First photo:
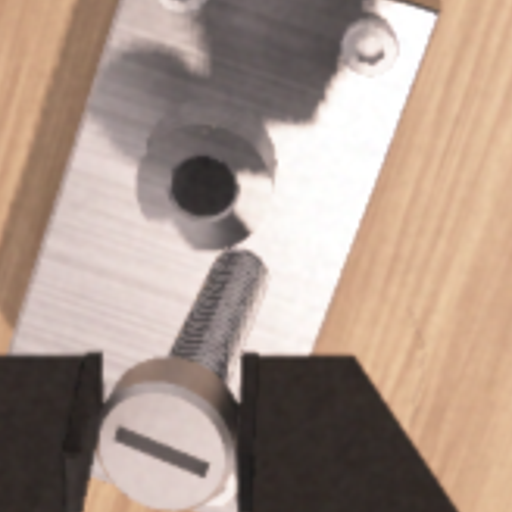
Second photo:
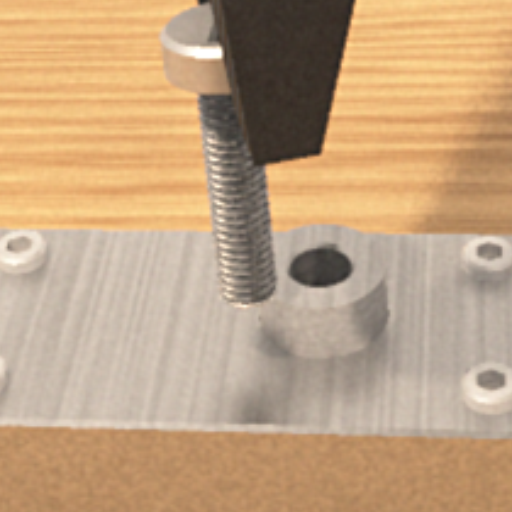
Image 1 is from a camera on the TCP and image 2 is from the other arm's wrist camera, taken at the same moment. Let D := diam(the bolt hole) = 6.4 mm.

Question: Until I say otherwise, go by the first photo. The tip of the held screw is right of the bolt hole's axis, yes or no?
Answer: yes
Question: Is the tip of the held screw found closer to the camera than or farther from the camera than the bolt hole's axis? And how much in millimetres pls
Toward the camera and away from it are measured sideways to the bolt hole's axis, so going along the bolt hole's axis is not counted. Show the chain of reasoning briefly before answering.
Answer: The first photo: tip at [240, 274], bolt hole at [203, 188]
The second photo: tip at [248, 292], bolt hole at [320, 264]
Let g be the gap along the axis, d the offset away from the first photo's camera, and s the offset to the right in the first photo
s ≈ 5.5 mm
In the first photo it looks 6.8 mm out along the axis: 0.43 g + 0.9 d - 0.04 s = 6.8
In the second photo it looks -2.3 mm out along the axis: 0.77 g + 0.01 d - 0.63 s = -2.3
Solving: g = 1.4 mm, d = 7.1 mm
Answer: farther, 7.1 mm
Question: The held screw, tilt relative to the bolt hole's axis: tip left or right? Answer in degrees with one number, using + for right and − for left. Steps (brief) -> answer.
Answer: Tip at [240, 274]
20 mm back along its center line: [190, 386]
If it were straight, that would be at [217, 388]
The difference has a component of 27.0 px left
At about 11.86 px/mm, that's 27.0 / 11.86 = 2.3 mm
Its rear end leans asin(2.3 / 20) = 7° that way, so its tip points right
Answer: 7
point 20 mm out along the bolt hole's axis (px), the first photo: [174, 290]
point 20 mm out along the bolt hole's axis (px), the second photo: [310, 102]
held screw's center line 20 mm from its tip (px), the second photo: [229, 114]
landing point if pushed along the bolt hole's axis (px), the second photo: [249, 303]
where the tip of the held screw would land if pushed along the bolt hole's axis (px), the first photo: [242, 267]
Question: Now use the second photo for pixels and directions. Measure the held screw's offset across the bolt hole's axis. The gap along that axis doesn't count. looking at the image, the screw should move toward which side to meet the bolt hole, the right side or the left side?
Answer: the right side
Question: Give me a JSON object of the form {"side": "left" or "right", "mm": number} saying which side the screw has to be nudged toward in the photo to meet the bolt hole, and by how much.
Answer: {"side": "right", "mm": 7.4}
